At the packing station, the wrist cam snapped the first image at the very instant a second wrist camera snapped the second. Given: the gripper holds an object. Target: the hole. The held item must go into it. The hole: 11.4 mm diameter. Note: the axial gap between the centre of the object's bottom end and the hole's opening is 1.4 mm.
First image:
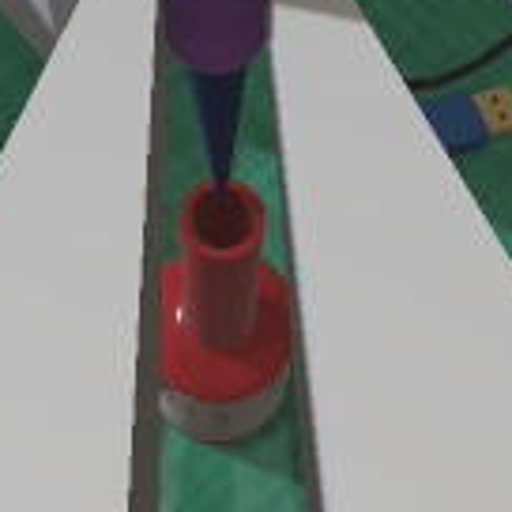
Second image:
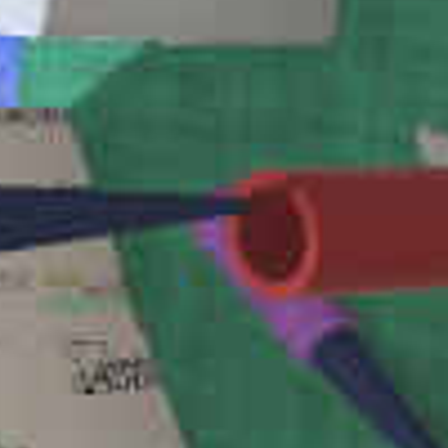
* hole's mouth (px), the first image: (221, 217)
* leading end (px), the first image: (221, 189)
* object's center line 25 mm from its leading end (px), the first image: (218, 123)
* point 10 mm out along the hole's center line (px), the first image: (222, 193)
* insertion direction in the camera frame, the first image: [-0.02, 0.57, 0.82]
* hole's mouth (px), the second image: (270, 234)
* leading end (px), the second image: (241, 205)
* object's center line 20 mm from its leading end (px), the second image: (102, 213)
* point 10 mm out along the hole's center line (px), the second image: (203, 237)
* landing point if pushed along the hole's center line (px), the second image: (250, 205)
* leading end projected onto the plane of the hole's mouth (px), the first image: (221, 192)

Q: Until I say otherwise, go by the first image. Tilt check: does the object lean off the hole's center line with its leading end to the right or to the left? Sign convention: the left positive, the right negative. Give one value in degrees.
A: -1

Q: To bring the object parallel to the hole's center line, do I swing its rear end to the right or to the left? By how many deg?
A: 1 degree right

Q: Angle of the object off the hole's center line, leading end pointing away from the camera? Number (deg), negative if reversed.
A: 0

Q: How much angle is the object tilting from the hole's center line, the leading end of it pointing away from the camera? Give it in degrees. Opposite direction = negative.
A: 0

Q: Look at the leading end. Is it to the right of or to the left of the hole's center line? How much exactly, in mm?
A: 0.2 mm left

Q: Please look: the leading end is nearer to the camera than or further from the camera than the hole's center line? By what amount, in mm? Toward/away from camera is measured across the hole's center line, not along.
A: 4.5 mm further

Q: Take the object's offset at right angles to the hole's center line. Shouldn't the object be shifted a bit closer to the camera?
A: Yes
